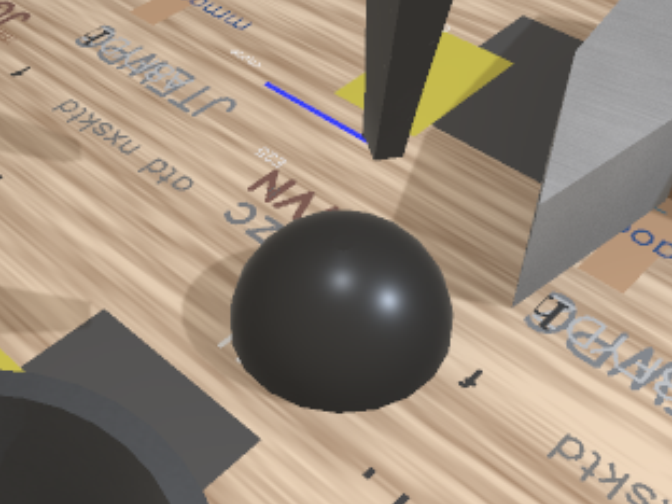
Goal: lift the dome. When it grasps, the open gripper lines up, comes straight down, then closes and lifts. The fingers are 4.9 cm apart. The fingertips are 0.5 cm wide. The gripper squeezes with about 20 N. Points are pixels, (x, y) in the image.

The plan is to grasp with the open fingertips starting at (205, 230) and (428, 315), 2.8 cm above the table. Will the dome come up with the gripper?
No
